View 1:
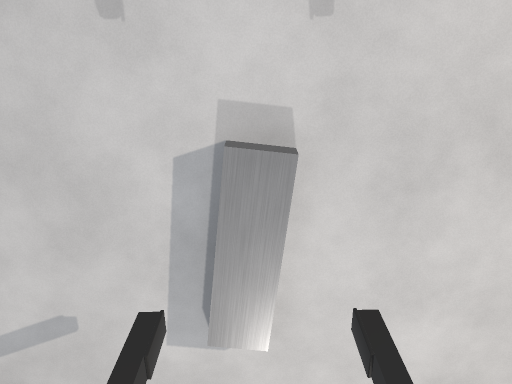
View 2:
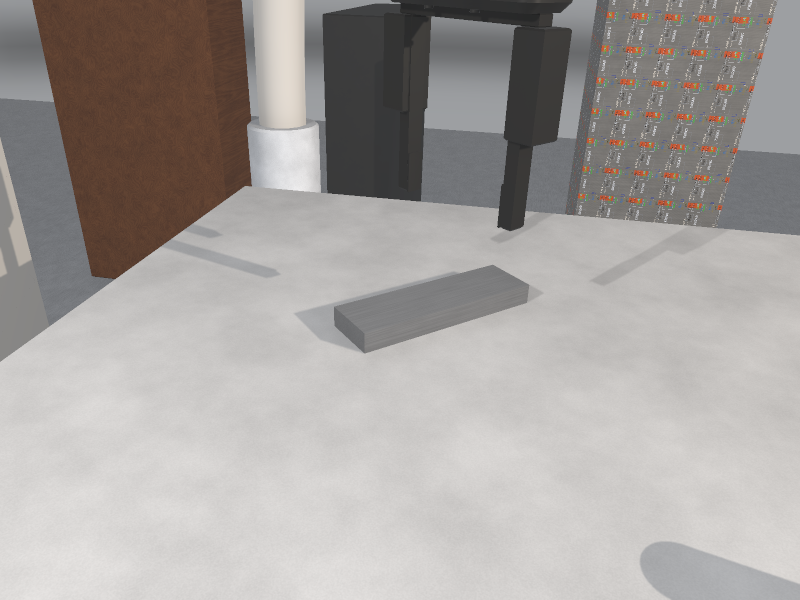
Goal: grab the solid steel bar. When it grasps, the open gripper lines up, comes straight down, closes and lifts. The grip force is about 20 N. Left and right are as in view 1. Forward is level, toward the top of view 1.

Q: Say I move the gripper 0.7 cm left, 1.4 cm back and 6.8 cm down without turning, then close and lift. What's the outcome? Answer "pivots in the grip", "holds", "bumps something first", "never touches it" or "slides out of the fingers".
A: holds

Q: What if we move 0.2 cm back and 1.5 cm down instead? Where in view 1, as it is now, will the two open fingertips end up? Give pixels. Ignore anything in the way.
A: (172, 300) and (342, 298)

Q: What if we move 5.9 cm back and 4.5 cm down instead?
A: (191, 351) and (323, 349)
